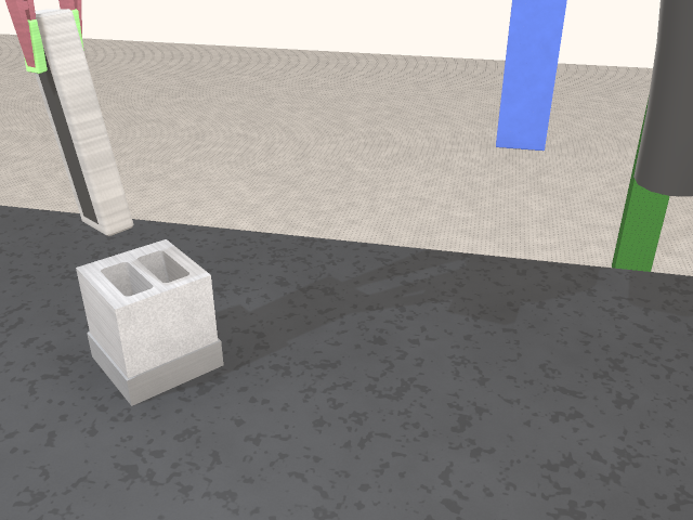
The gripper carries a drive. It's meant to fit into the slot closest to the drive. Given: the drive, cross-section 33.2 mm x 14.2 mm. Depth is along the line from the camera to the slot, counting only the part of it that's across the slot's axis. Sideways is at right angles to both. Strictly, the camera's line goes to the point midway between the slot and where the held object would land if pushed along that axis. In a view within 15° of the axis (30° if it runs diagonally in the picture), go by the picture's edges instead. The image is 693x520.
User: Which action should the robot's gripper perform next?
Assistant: Swing the drive's top 6° to the right and 6° toward the viewer, pivoting on its lower end. Move the drive 4.1 mm to the right. Then guide it straight in.
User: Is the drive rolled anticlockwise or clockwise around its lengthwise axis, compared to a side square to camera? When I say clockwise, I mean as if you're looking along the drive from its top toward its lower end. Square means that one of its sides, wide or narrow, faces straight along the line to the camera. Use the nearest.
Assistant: anticlockwise
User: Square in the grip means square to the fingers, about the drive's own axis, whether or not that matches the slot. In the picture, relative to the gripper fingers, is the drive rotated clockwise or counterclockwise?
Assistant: It's rotated clockwise.
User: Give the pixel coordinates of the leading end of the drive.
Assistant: (108, 224)
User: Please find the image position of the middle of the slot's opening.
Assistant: (126, 278)
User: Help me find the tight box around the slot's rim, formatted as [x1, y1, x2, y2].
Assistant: [98, 261, 155, 297]
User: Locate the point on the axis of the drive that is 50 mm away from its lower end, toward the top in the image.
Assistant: (77, 124)
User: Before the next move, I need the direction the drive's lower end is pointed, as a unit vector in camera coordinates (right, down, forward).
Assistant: [0.13, 0.89, 0.43]
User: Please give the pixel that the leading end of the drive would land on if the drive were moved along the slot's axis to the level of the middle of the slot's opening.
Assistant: (118, 279)
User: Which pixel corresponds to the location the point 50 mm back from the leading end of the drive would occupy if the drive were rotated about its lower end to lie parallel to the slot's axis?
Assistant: (89, 125)
